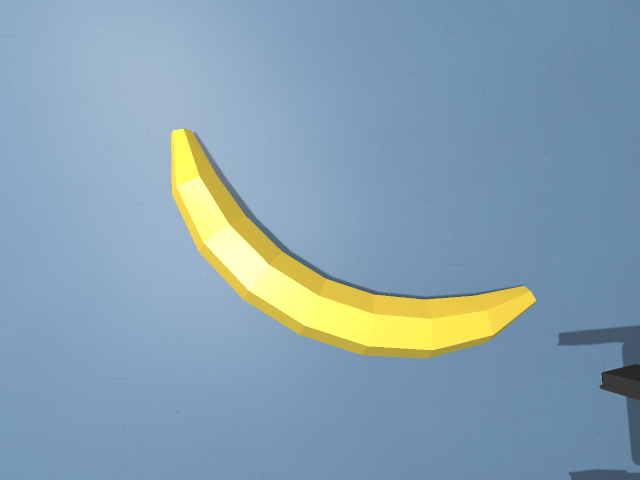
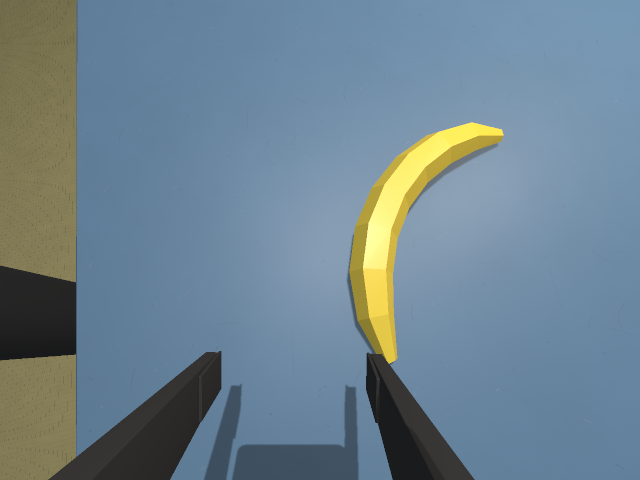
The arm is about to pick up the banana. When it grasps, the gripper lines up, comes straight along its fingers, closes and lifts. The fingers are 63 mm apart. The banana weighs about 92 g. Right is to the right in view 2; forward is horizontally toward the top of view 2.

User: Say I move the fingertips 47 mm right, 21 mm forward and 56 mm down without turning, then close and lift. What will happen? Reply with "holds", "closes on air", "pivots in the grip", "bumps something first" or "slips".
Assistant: slips

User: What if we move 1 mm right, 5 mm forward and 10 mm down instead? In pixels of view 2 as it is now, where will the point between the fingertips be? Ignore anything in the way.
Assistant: [297, 357]

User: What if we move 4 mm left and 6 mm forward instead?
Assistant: [285, 354]
